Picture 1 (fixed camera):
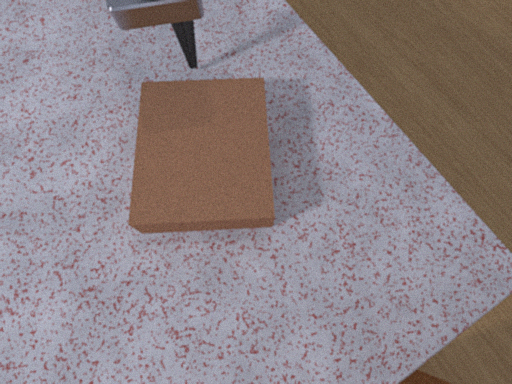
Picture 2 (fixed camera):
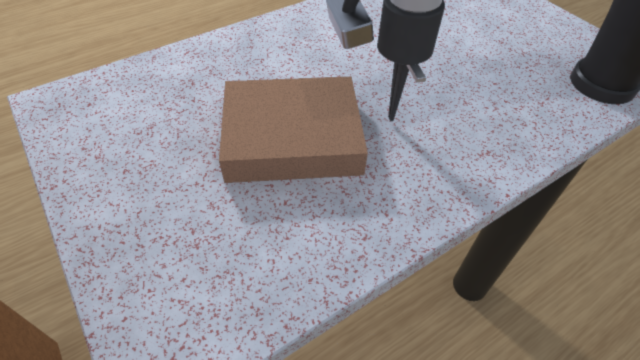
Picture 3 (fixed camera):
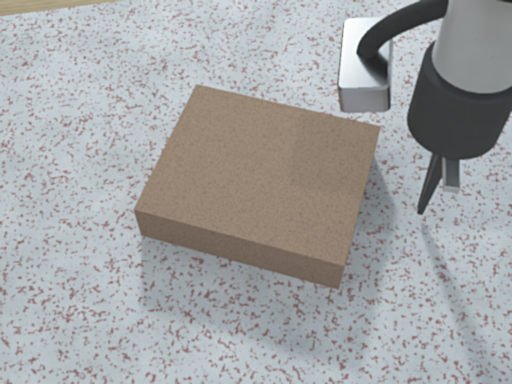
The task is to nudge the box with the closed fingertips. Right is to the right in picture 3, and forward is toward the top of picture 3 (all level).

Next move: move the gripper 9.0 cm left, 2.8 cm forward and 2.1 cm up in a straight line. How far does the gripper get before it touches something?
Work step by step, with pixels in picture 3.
Path of the gripper's tip: (419, 210) to (310, 168)
Height above the table: 0.7 cm to 2.9 cm
After 4.6 cm, a finger hits the box at (369, 168).
Answer: About 4.6 cm
